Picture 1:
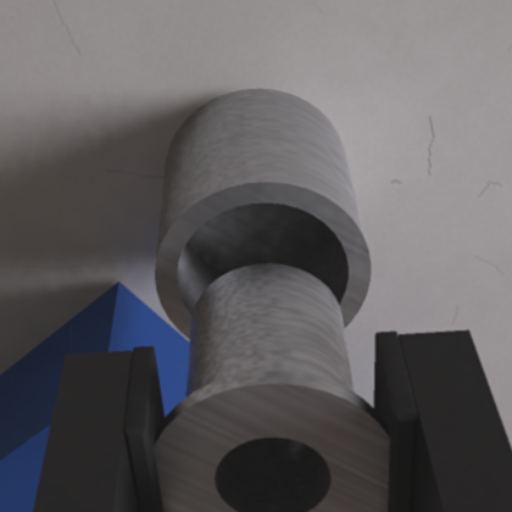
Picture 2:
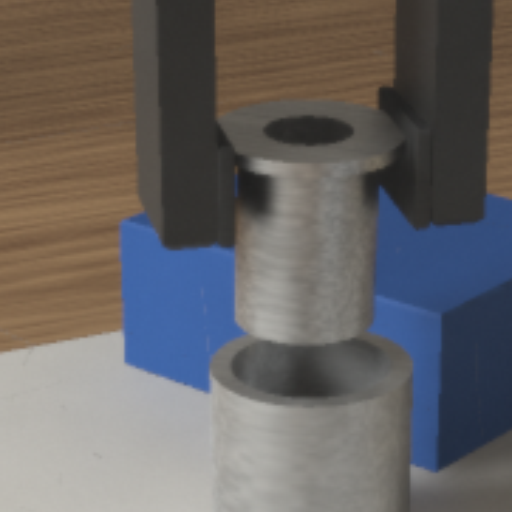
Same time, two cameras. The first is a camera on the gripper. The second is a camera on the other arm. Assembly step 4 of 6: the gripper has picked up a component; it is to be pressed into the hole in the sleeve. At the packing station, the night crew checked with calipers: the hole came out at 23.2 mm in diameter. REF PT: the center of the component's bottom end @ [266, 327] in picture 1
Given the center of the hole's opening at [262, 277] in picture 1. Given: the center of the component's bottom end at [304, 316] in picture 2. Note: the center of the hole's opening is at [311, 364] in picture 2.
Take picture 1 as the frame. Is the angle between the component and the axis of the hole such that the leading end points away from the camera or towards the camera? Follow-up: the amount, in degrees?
1° away

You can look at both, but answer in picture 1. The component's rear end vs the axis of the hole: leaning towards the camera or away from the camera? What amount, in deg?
1° towards

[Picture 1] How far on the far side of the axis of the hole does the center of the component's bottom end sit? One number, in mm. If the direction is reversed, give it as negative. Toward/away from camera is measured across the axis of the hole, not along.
4.0

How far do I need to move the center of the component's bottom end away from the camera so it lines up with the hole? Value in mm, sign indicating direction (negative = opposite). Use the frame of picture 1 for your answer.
-4.0

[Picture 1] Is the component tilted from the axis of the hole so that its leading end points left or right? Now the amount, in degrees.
1° right
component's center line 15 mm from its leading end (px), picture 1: [269, 401]
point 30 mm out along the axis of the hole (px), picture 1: [272, 431]
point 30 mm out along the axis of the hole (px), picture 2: [311, 165]
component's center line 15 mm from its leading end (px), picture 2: [306, 218]
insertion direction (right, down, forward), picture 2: [0.03, 0.88, 0.48]
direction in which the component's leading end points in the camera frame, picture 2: [0.01, 0.87, 0.49]
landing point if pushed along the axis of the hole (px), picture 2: [303, 353]
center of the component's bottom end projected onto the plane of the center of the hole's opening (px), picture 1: [264, 301]
